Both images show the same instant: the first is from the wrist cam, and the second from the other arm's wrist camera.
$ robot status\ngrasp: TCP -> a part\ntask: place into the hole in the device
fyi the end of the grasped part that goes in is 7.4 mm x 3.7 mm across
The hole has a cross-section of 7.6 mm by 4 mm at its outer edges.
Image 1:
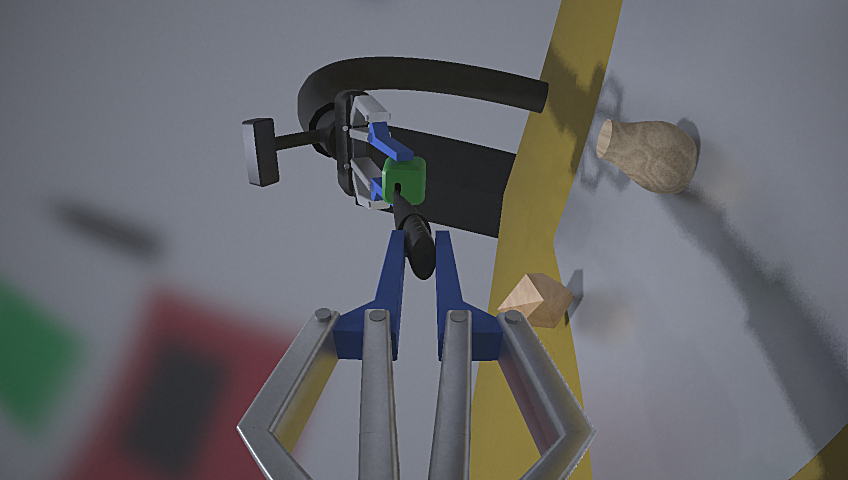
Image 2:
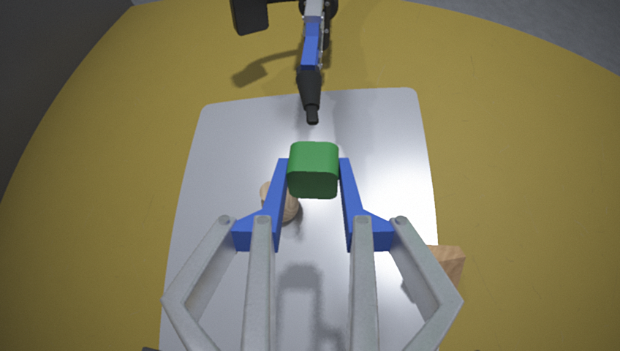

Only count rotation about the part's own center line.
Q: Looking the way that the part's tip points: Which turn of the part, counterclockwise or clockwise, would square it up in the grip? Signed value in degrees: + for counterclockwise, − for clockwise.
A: -1

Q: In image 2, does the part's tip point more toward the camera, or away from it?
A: toward
